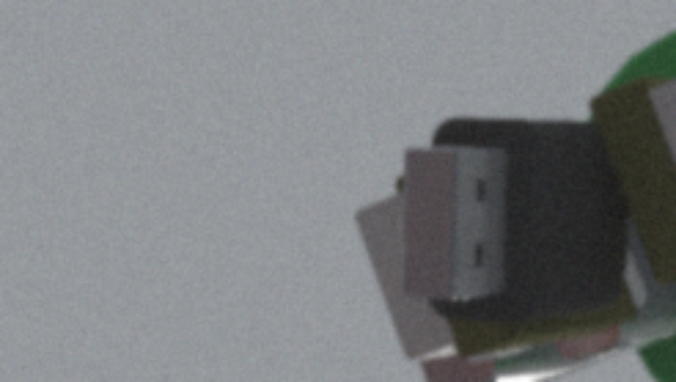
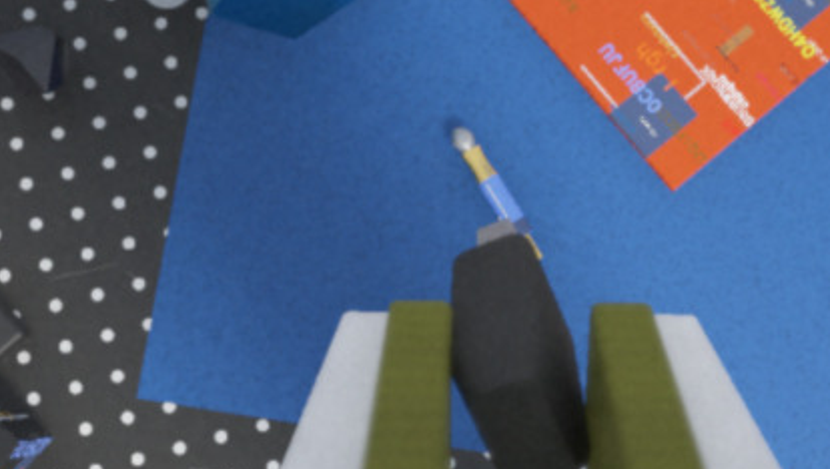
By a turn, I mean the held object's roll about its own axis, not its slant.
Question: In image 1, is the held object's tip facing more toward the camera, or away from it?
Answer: toward
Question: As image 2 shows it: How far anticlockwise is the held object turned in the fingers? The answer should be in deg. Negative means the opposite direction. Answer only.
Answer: +23.2
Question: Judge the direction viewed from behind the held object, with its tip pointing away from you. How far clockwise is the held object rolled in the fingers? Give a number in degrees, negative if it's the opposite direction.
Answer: -23.2
